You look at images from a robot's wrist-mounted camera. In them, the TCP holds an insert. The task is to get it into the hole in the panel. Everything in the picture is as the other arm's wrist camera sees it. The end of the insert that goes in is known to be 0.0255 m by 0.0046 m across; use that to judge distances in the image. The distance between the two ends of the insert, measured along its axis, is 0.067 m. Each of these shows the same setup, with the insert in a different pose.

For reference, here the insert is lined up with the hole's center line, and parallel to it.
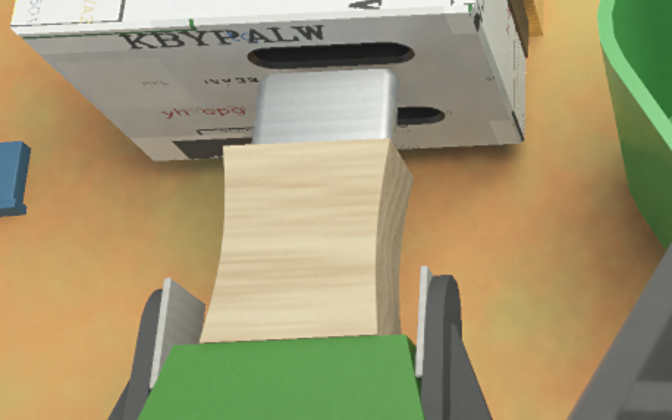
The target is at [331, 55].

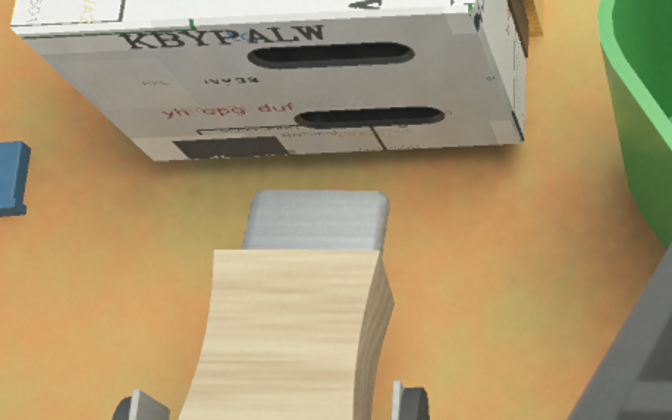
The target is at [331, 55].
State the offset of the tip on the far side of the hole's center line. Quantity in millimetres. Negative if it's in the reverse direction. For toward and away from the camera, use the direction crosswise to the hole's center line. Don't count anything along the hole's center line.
16.1

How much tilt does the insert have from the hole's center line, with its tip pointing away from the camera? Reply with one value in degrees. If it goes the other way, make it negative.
11

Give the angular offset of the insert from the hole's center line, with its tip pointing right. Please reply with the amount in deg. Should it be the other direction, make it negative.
5

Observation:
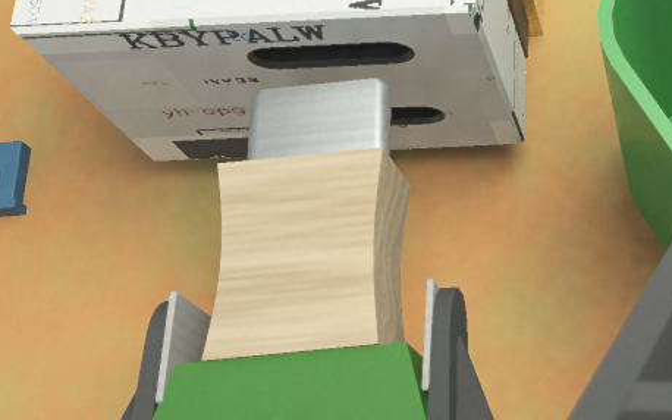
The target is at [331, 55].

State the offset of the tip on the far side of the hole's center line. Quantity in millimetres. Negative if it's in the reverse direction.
1.6

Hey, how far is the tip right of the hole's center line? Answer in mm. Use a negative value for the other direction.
-1.2

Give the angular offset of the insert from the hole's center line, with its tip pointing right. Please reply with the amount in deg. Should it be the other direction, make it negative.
-2

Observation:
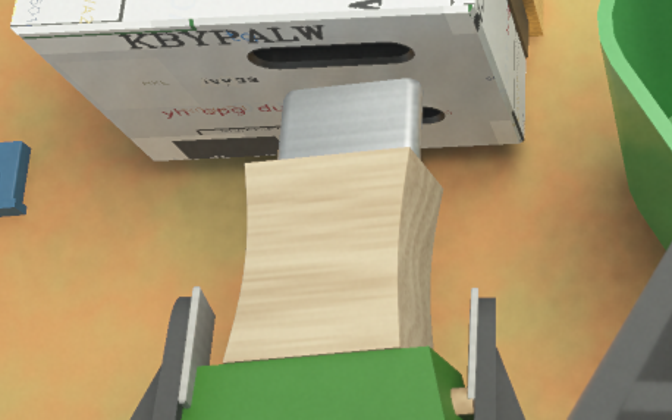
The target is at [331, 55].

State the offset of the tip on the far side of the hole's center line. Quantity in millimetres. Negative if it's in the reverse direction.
-4.0

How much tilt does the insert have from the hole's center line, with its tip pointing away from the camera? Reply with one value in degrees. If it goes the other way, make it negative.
2

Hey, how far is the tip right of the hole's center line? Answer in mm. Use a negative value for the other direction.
4.4

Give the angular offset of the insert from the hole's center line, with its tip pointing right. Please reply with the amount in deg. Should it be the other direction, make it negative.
0

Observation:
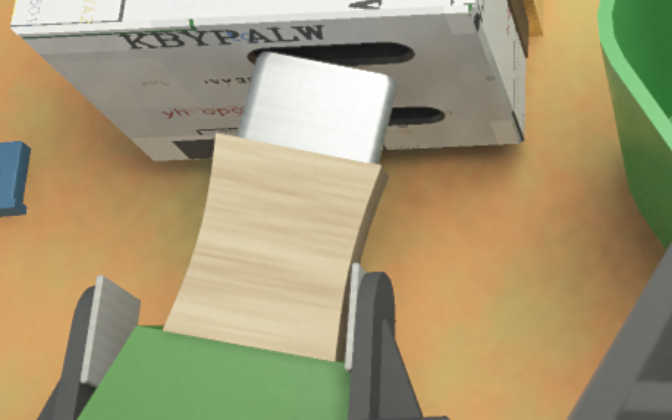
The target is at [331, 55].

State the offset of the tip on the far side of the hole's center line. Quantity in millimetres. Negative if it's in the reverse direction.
-1.2

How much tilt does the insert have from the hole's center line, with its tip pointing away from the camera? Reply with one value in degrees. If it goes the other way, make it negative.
-15

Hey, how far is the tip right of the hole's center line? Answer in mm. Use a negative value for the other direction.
-0.2

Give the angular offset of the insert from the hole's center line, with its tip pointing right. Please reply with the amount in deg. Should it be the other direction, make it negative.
9

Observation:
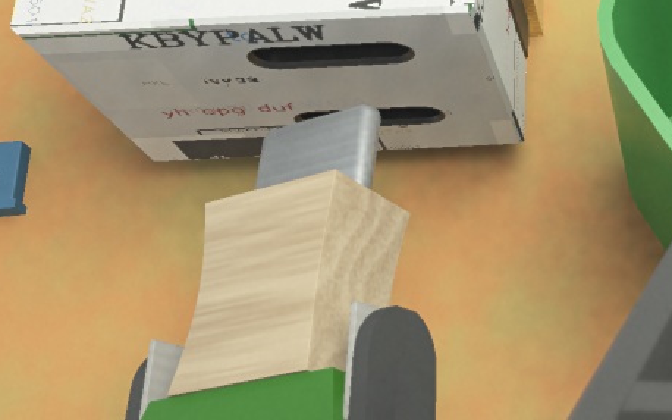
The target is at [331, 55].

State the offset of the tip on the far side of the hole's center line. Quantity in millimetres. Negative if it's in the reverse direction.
2.0

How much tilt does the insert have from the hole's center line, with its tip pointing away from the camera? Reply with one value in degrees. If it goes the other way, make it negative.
5

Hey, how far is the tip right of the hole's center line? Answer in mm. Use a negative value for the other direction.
-0.5

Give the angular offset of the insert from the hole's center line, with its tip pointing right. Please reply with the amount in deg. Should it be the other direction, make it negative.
3

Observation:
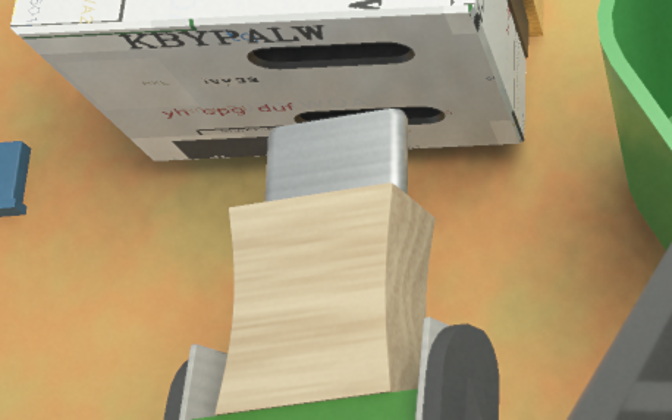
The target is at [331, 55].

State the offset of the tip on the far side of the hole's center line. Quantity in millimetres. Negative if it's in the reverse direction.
-5.1

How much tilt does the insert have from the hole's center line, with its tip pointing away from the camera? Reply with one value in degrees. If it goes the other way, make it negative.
1

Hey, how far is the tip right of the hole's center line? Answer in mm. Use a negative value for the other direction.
2.1

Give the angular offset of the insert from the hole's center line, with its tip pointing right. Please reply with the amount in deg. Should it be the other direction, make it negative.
-3

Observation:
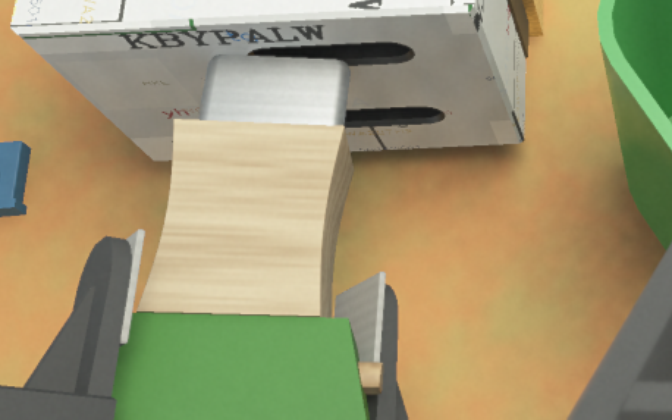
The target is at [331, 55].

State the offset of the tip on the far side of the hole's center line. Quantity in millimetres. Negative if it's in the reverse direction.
3.3

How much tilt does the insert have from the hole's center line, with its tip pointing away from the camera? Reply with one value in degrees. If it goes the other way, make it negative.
2

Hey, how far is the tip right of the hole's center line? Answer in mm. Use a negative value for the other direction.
-8.8

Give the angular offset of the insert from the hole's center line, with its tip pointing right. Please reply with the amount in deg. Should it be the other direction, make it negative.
2
